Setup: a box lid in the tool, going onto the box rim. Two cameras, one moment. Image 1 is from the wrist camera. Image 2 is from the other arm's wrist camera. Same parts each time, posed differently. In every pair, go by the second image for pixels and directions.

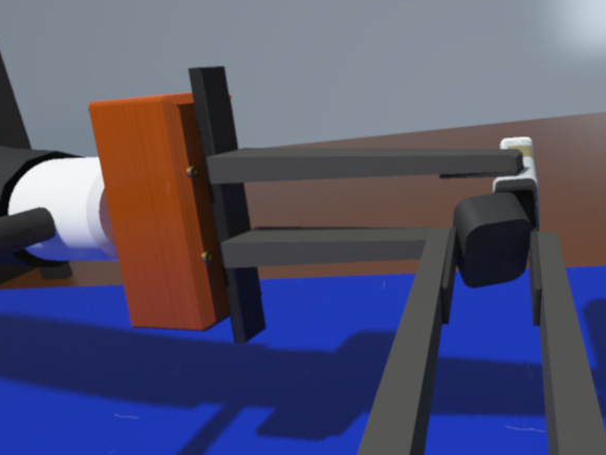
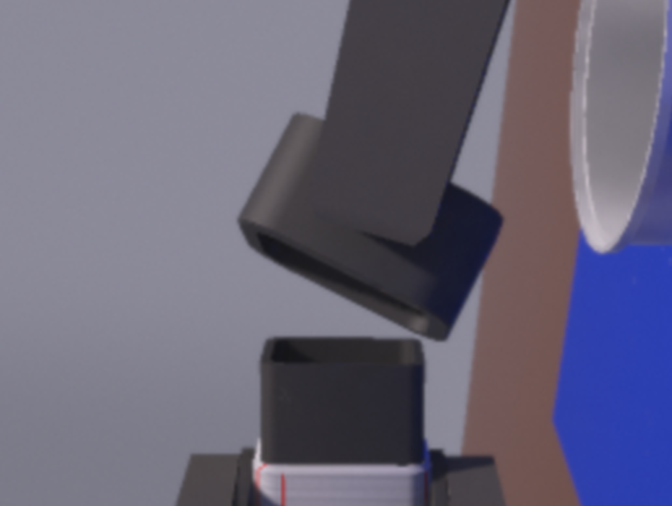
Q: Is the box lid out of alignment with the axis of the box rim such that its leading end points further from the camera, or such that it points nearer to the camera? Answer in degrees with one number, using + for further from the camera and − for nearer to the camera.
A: -20
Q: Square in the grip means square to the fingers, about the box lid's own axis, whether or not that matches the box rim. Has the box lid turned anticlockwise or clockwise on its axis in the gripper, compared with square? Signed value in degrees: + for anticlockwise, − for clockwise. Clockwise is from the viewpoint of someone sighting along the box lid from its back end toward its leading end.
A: -4
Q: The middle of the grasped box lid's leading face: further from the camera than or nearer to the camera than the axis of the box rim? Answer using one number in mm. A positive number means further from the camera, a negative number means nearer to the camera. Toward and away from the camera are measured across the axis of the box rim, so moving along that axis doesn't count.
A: -10.1
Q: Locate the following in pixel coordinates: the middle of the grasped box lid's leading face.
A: (343, 284)

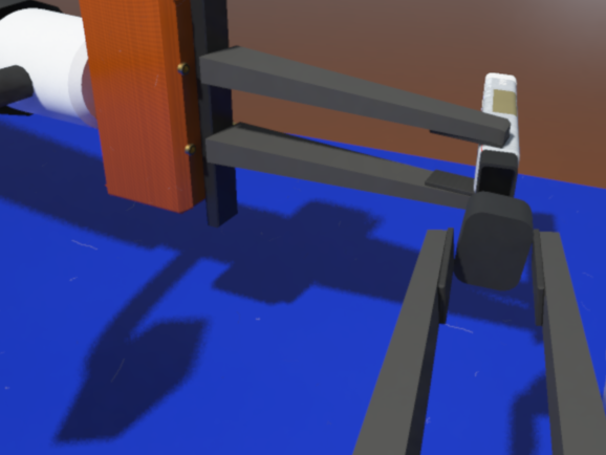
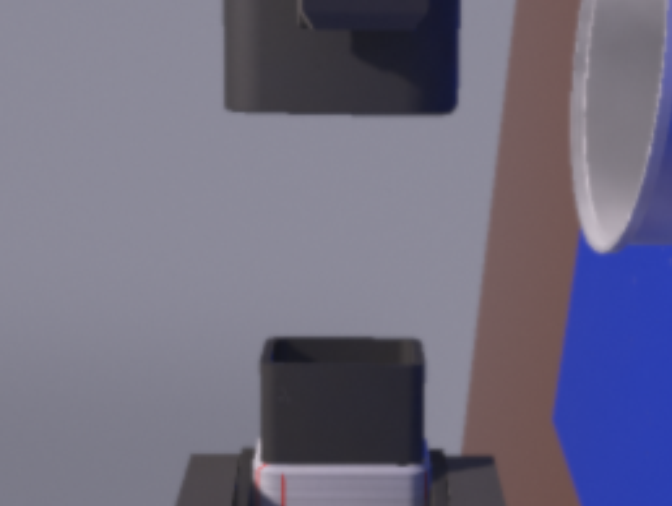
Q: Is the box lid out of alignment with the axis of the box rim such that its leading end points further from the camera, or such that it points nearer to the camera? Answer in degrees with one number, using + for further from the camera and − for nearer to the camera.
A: 0
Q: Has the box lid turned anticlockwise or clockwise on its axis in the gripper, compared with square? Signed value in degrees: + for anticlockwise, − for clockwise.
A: -13
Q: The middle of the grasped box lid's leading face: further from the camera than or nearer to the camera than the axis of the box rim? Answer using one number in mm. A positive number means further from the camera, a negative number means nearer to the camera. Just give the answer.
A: -0.2
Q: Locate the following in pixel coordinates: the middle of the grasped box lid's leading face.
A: (344, 107)
